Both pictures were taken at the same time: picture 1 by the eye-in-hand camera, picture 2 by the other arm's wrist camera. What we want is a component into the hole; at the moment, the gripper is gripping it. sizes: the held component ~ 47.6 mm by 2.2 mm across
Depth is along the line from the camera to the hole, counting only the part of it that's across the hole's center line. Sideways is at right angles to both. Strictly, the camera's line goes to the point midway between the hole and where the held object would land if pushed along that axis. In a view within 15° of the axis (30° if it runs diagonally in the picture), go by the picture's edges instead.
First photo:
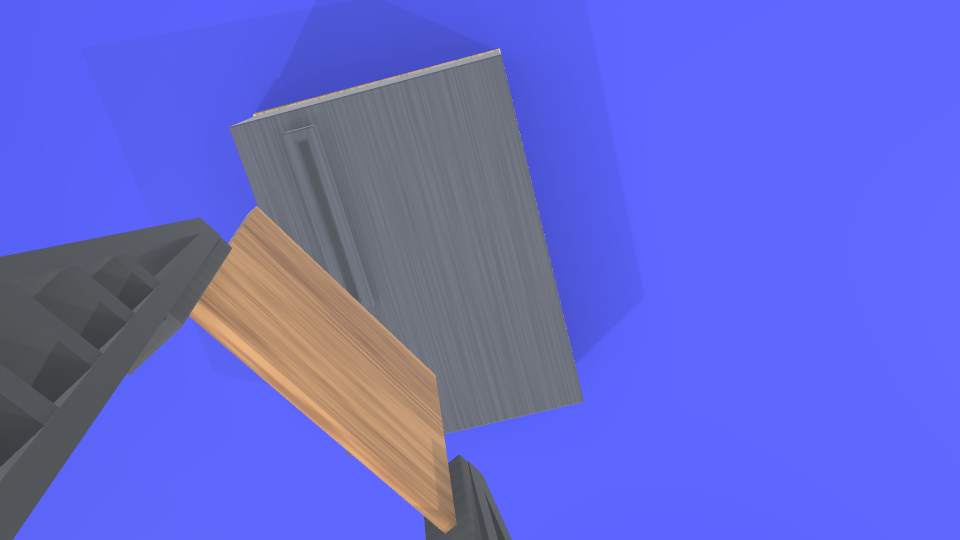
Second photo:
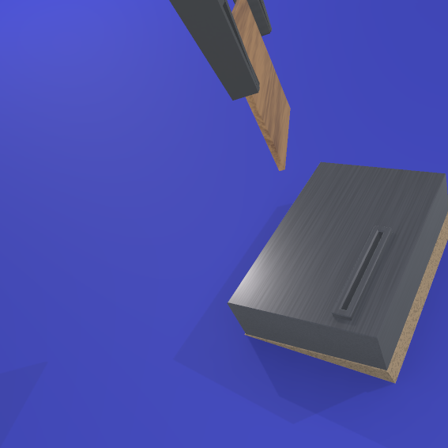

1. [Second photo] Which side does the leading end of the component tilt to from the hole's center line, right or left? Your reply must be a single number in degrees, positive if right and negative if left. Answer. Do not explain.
4
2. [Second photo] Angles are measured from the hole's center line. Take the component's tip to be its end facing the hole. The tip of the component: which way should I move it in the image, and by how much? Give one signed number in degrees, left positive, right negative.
4°
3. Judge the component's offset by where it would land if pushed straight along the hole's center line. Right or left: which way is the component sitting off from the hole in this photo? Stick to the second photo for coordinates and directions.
left
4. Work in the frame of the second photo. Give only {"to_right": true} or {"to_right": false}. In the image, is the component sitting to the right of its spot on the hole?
{"to_right": false}
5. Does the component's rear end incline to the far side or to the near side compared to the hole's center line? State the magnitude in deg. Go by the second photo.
6° to the far side
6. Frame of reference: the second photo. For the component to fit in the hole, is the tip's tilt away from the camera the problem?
No
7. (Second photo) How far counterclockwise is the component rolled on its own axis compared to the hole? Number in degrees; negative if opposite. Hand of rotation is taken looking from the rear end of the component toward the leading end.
27
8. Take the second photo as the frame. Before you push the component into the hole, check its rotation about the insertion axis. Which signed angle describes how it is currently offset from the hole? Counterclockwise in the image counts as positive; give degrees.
+27°
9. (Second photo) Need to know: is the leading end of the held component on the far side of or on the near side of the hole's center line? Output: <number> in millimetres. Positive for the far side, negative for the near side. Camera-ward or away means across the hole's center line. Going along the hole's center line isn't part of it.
10.3
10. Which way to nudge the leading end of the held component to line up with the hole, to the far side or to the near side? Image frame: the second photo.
near side
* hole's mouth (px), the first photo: [328, 224]
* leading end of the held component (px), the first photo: [346, 298]
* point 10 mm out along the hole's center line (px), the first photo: [322, 234]
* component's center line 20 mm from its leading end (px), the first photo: [341, 341]
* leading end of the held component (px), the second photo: [285, 137]
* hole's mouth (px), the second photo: [363, 267]
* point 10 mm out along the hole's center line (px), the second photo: [359, 253]
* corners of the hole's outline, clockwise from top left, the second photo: [378, 230], [383, 231], [346, 309], [340, 308]
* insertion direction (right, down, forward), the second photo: [0.19, 0.70, 0.69]
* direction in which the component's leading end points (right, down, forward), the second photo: [0.28, 0.74, 0.62]
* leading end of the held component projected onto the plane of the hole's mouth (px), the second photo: [329, 261]
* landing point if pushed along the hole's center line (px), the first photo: [388, 209]
